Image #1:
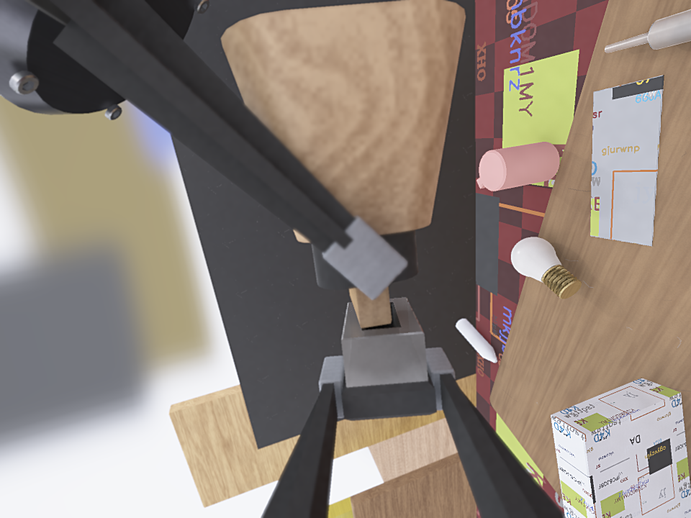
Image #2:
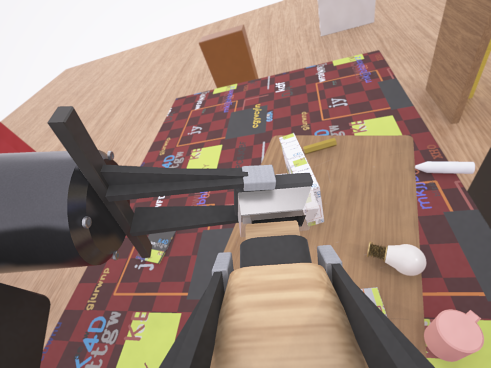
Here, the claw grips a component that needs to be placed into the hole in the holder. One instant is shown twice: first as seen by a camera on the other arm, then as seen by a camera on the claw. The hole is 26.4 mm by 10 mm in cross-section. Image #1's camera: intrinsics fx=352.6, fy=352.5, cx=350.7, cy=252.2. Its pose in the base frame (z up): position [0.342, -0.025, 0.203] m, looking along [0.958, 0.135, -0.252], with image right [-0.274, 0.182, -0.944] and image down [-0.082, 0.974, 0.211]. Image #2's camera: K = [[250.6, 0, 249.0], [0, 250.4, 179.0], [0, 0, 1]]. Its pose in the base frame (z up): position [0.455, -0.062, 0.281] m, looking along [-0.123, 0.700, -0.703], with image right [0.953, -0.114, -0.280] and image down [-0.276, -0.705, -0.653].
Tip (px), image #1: [368, 309]
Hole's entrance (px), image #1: [379, 314]
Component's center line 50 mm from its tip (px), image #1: [349, 143]
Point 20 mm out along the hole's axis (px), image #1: [373, 253]
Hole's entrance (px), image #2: [278, 223]
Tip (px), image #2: [271, 226]
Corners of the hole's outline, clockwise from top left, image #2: [253, 221], [304, 216], [300, 225], [252, 231]
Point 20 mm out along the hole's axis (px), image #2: [287, 260]
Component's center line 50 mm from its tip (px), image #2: [283, 346]
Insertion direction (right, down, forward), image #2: [-0.14, -0.76, 0.64]
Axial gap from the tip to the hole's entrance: 3 mm
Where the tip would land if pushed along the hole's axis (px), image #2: [270, 221]
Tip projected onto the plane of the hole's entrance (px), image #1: [369, 319]
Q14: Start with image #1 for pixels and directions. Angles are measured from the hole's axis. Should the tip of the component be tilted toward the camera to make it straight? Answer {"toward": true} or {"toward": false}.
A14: {"toward": true}
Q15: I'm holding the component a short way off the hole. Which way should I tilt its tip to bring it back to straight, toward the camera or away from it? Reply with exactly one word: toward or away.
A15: toward
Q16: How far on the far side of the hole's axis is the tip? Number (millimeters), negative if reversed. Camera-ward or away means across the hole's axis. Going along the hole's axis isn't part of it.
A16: -4
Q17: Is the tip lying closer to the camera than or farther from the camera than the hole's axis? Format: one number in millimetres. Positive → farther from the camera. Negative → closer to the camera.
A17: -4
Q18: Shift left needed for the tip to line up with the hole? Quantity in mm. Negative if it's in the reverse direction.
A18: -3
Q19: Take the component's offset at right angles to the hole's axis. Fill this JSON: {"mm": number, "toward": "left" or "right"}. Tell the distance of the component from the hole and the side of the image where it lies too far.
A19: {"mm": 3, "toward": "left"}
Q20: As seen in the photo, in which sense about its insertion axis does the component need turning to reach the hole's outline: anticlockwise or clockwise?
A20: clockwise
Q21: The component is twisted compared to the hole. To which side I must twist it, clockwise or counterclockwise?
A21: Clockwise
